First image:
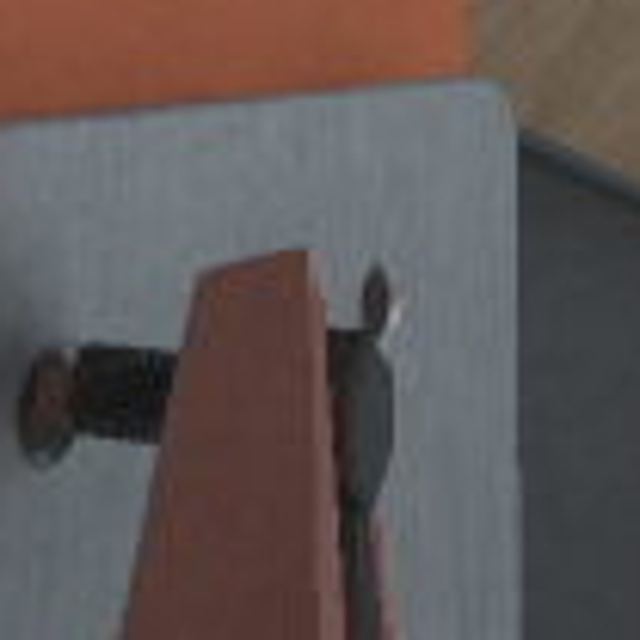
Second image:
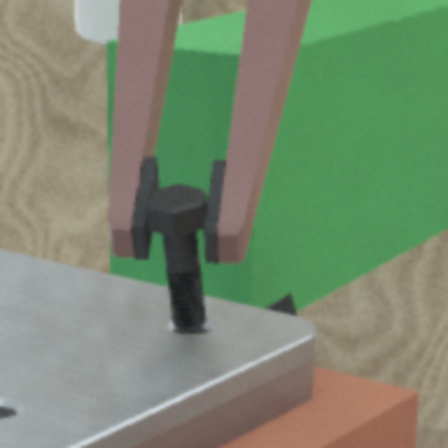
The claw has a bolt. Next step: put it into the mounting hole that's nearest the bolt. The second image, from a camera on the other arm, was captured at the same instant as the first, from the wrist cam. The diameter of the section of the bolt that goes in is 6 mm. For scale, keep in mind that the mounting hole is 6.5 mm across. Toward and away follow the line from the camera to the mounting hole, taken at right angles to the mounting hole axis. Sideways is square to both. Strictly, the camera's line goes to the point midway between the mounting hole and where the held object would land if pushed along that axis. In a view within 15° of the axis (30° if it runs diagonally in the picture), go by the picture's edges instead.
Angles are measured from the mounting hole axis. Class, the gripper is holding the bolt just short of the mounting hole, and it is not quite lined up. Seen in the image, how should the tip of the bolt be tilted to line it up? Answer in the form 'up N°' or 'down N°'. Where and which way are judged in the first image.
up 6°
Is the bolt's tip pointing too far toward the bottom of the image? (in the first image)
Yes
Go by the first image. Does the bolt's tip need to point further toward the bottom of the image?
No
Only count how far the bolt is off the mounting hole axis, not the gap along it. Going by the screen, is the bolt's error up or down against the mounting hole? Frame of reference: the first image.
The error is up on the screen.
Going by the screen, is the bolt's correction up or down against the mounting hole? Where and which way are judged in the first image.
The correction is down on the screen.
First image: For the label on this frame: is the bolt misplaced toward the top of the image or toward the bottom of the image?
Top
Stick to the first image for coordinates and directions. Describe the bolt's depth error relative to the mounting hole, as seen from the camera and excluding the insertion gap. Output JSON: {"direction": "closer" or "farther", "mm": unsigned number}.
{"direction": "farther", "mm": 1.3}
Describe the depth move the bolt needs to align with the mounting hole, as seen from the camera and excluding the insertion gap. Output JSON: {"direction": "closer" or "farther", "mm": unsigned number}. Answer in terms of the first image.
{"direction": "closer", "mm": 1.3}
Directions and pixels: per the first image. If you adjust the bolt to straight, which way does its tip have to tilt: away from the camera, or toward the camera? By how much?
Away from the camera, 12 degrees
